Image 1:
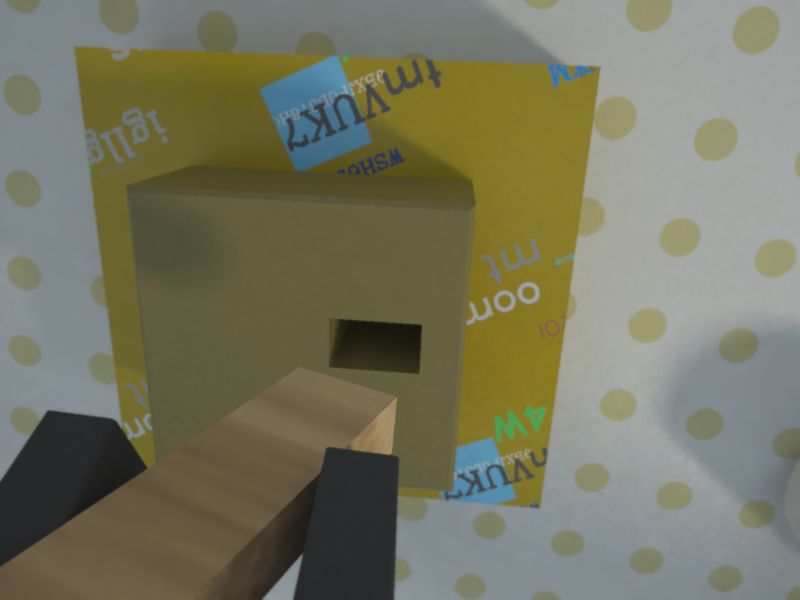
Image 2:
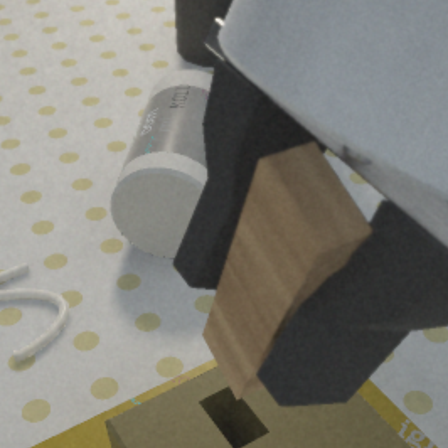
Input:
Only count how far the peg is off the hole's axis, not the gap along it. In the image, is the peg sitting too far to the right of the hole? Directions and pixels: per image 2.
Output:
Yes

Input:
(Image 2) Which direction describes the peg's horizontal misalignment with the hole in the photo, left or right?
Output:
Right

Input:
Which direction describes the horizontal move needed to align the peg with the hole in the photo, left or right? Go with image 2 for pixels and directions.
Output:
Left

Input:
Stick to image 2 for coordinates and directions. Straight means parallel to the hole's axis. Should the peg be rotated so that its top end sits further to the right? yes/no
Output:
no

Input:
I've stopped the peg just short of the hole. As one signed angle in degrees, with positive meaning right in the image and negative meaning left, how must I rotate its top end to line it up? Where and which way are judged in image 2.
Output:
-10°

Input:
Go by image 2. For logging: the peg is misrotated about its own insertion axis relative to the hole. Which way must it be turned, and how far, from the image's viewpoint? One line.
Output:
counterclockwise 3 degrees

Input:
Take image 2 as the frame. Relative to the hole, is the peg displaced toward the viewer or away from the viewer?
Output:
Toward the viewer

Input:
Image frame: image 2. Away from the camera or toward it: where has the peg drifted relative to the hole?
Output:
Toward it

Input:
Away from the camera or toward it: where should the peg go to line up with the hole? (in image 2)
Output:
Away from it

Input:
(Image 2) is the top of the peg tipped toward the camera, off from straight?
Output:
yes
